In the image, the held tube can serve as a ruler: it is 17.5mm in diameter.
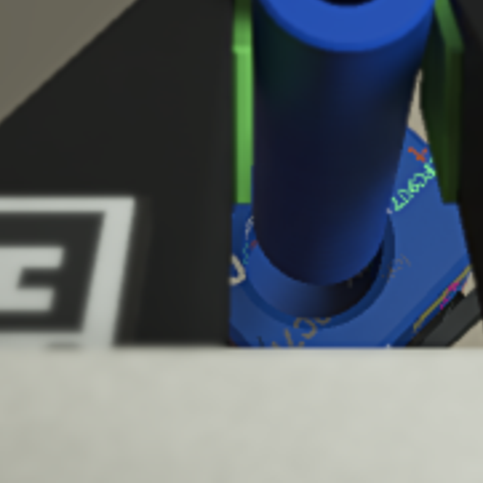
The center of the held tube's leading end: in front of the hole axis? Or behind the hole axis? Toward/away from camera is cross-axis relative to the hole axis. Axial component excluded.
in front

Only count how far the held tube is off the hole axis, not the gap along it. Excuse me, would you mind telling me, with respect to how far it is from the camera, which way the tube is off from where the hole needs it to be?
Too near the camera

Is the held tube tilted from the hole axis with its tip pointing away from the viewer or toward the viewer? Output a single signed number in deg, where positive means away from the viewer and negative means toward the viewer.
-1
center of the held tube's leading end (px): (318, 216)
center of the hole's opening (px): (312, 241)
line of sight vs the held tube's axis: 18 degrees
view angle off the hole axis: 16 degrees
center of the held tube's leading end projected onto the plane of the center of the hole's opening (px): (311, 284)
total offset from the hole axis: 6.3 mm
